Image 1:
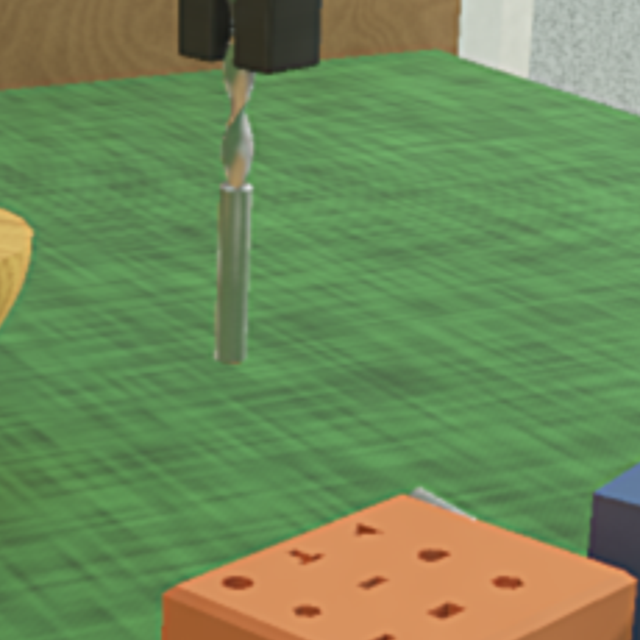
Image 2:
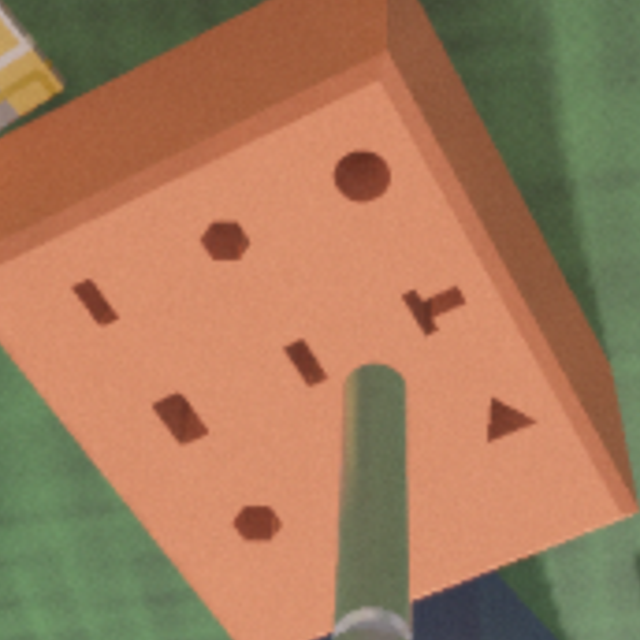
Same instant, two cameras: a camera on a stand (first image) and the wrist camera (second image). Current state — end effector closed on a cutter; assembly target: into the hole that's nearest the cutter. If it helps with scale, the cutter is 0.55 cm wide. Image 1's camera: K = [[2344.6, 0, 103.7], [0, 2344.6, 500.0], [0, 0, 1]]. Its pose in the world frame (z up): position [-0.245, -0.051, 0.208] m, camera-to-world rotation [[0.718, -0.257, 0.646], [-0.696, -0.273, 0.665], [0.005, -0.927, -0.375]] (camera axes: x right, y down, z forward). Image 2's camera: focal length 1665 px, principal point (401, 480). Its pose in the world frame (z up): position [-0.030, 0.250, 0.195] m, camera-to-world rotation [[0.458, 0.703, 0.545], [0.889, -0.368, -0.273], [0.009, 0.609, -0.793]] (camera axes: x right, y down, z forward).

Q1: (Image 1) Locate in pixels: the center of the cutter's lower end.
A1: (230, 360)

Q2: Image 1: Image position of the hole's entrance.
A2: (237, 582)

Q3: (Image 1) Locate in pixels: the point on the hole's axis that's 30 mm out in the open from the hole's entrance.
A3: (241, 426)

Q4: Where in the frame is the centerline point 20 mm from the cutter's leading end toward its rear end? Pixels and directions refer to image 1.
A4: (233, 249)

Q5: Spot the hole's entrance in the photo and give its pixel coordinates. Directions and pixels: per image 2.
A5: (362, 176)

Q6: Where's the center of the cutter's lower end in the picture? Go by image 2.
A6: (374, 386)

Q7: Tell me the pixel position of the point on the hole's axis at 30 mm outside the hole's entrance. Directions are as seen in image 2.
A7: (358, 329)

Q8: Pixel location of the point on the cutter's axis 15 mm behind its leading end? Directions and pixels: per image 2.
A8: (373, 495)

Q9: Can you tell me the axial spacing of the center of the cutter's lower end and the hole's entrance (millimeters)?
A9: 41.9

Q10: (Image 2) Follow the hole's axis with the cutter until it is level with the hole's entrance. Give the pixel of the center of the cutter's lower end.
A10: (376, 160)

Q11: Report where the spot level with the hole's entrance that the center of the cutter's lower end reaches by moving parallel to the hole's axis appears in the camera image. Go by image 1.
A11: (224, 580)

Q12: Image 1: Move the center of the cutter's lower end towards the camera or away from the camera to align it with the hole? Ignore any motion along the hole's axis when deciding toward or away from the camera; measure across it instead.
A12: towards

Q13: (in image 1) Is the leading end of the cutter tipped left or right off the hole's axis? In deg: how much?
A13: 0°
